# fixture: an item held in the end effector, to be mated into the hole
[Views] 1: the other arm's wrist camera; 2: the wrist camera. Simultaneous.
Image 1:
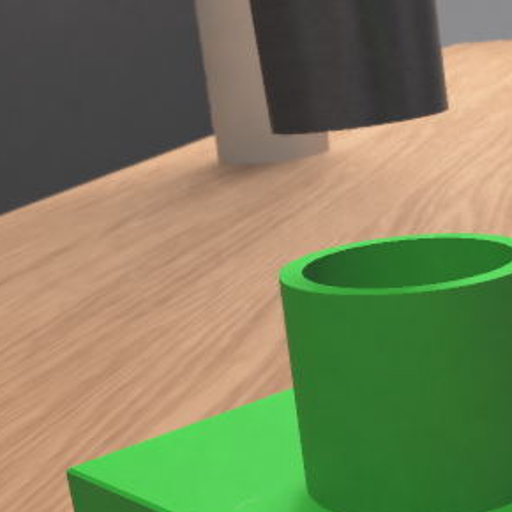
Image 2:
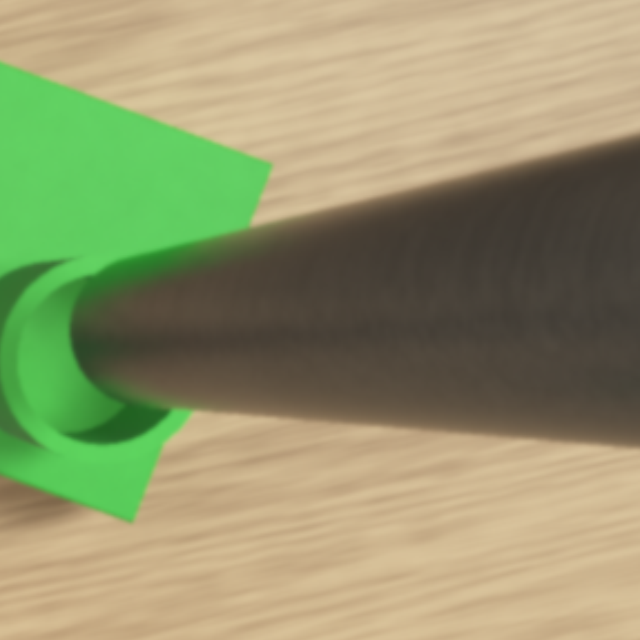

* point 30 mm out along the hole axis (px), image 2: [183, 369]
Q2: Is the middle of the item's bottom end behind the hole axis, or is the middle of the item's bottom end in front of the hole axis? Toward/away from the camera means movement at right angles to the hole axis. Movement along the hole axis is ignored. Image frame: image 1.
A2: behind
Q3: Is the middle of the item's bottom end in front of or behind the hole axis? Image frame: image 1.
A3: behind
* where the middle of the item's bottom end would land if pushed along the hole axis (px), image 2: [104, 328]
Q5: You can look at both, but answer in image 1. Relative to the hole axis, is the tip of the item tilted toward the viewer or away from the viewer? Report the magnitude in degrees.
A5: toward, 1.2°
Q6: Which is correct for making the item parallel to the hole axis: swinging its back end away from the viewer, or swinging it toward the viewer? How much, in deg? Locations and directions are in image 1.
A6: toward, 1.2°
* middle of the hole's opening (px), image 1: [409, 261]
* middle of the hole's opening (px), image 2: [103, 359]
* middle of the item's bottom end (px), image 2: [145, 330]
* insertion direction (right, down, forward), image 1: [0.08, 0.93, 0.35]
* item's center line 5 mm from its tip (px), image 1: [354, 75]
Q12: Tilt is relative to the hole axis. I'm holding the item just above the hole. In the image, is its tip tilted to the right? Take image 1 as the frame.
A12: Yes
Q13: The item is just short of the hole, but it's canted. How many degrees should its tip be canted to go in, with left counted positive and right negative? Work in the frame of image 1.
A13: +2.5°
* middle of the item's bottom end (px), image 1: [360, 120]
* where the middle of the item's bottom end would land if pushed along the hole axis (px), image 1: [375, 260]
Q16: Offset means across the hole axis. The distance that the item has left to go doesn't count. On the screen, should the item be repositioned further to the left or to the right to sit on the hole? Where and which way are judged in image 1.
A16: It should be repositioned further to the right.
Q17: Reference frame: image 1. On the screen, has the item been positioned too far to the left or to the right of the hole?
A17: It has been positioned too far to the left.
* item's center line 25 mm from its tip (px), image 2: [223, 324]
